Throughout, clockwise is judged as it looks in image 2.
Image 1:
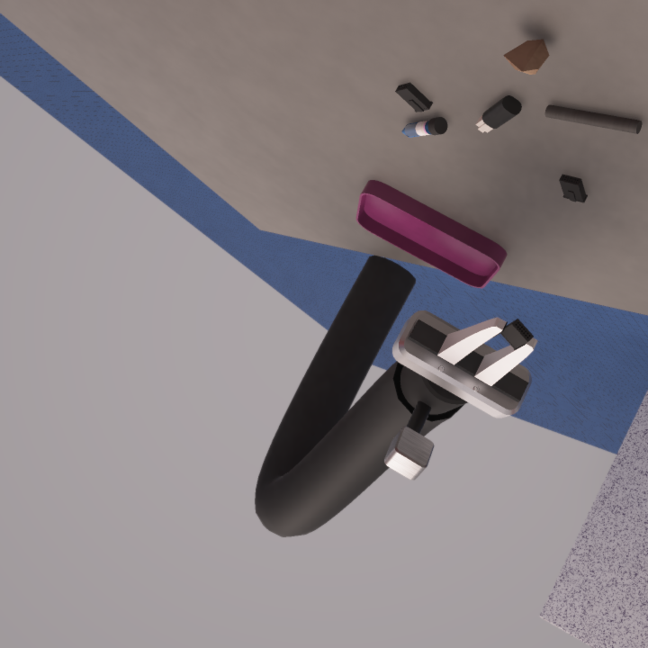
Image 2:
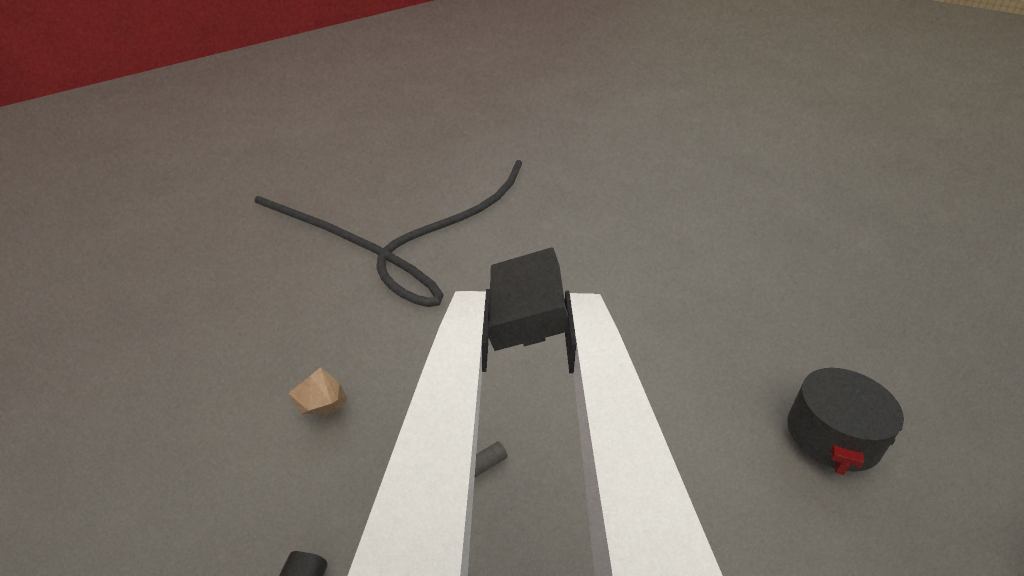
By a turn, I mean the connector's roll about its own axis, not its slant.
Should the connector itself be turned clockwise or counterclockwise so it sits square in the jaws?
clockwise
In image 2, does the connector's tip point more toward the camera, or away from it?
away
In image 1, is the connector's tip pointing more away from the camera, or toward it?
toward
